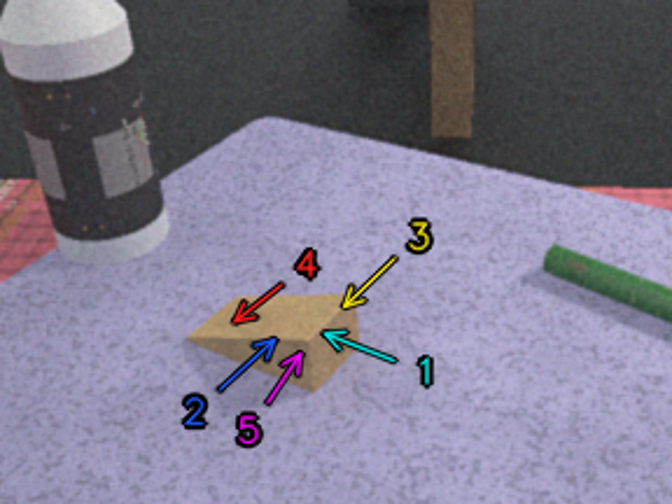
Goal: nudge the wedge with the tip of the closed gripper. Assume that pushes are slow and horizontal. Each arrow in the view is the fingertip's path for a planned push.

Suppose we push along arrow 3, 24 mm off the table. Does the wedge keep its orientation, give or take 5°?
No.
